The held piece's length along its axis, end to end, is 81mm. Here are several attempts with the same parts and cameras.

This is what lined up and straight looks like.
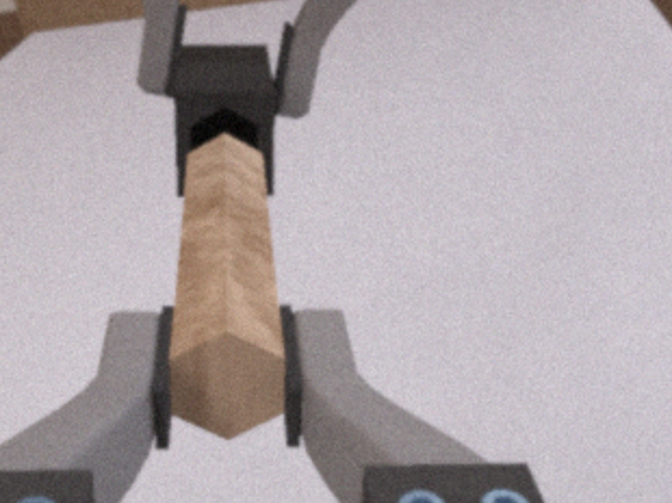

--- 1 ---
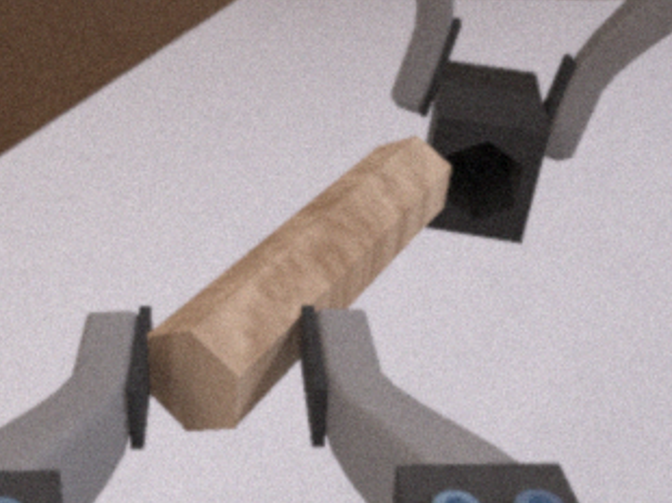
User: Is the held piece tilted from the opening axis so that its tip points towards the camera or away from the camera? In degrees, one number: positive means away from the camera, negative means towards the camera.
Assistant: -1
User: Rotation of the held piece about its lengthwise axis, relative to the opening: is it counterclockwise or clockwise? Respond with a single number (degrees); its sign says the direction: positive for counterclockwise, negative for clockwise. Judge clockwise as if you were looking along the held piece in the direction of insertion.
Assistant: 1
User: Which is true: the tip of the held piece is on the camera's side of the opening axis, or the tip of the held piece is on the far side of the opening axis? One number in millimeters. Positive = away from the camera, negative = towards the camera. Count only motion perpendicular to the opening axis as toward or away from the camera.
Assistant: -4
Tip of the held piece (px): [410, 176]

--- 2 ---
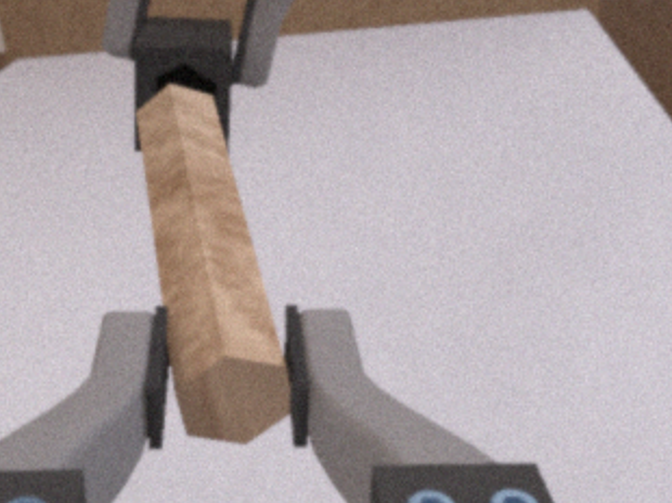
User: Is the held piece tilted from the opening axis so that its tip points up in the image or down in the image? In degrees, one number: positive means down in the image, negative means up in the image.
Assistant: -13
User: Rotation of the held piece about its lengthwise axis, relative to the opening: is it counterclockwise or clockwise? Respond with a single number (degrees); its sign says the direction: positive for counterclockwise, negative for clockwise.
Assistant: 13
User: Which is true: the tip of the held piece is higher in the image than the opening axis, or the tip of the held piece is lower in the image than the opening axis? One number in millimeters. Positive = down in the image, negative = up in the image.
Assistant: -3
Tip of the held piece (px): [178, 123]

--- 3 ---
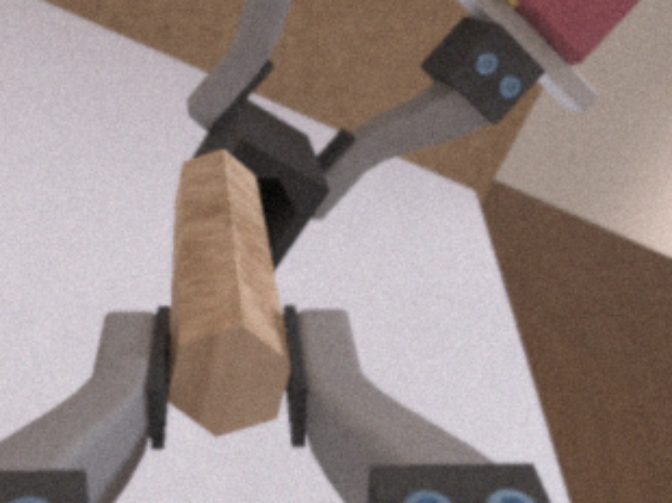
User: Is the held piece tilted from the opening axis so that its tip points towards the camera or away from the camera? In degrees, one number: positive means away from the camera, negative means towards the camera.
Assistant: 0
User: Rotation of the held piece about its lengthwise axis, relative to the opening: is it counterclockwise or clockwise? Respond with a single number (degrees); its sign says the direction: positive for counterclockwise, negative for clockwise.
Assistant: 20
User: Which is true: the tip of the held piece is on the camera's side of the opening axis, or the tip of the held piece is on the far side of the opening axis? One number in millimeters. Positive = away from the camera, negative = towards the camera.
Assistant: -7
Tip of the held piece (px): [214, 188]

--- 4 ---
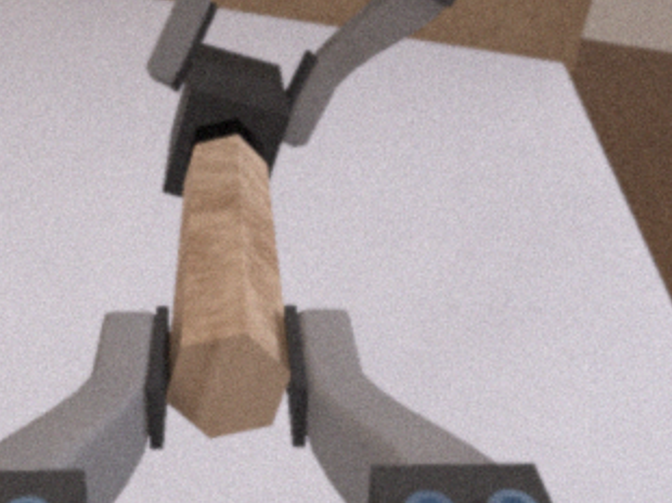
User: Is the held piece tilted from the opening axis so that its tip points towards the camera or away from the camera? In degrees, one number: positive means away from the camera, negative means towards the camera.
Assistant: 0
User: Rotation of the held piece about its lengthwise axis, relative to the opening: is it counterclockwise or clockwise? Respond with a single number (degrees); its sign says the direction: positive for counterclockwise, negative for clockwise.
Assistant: 0
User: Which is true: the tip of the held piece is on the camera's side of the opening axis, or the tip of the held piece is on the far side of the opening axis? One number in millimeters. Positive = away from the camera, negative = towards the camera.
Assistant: 0
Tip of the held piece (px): [225, 174]

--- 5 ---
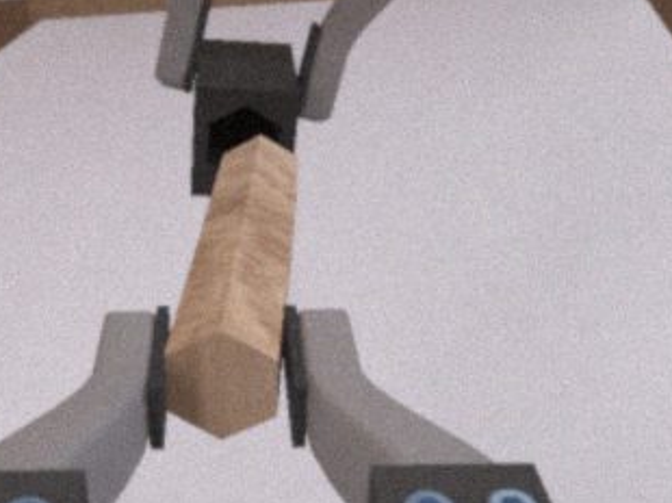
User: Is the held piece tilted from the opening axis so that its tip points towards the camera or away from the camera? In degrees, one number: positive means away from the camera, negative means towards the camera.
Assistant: 0
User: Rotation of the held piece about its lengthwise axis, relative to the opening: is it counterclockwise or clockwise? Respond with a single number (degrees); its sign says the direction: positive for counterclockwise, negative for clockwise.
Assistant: 3
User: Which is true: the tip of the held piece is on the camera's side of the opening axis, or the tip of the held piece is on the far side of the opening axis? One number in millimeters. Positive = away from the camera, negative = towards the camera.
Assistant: 4
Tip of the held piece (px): [260, 175]

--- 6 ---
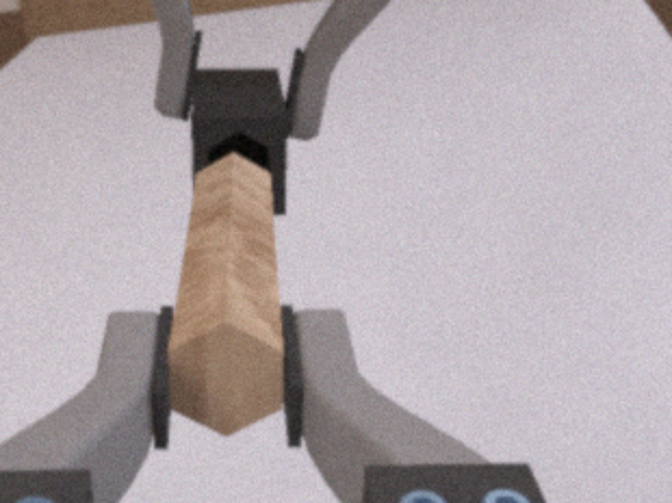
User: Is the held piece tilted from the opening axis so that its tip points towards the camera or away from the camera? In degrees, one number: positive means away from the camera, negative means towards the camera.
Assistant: 4
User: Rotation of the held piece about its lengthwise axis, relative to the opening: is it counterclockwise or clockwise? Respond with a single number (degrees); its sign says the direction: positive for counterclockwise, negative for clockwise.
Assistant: 0
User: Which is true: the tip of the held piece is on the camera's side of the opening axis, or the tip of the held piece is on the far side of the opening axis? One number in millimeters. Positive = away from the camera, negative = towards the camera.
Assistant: -4
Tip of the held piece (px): [233, 193]

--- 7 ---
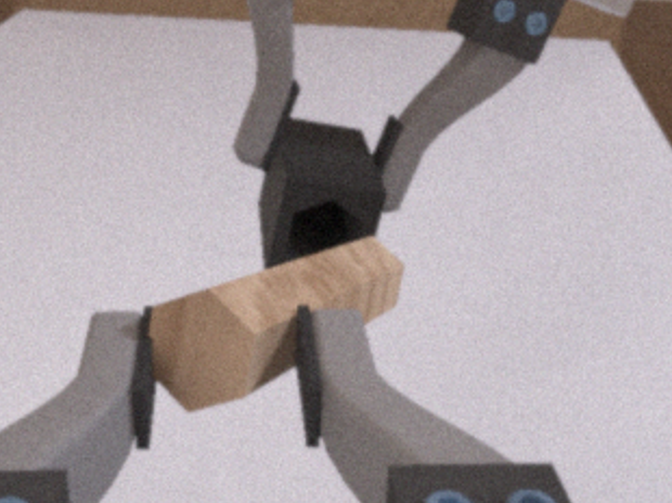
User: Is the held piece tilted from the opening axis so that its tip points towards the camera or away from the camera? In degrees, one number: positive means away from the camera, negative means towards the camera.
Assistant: 25
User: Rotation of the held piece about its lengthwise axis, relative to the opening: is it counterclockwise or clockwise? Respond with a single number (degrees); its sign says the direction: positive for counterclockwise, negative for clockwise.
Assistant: 4
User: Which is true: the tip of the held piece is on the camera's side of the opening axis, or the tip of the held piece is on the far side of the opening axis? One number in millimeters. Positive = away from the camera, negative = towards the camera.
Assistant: 5
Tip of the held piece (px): [365, 277]
